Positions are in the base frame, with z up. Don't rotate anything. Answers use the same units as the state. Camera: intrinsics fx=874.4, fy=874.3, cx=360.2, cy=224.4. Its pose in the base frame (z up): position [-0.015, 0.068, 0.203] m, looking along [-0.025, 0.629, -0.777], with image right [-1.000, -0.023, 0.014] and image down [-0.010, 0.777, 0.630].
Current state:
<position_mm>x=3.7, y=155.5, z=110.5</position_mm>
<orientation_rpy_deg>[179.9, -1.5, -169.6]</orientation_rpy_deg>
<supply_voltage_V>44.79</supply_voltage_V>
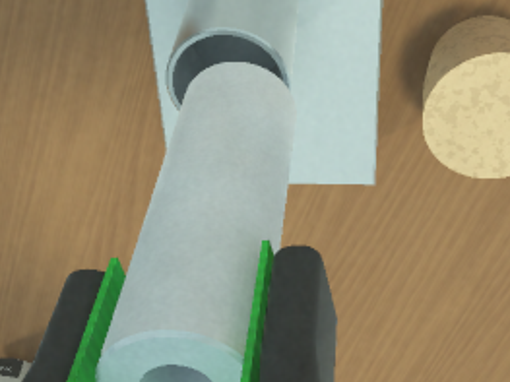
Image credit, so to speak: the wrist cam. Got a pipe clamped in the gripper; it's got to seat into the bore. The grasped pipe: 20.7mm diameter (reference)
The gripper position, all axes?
x=3.7, y=155.5, z=110.5
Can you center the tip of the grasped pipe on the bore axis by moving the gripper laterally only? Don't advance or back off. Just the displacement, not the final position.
x=2.9, y=-0.9, z=0.0
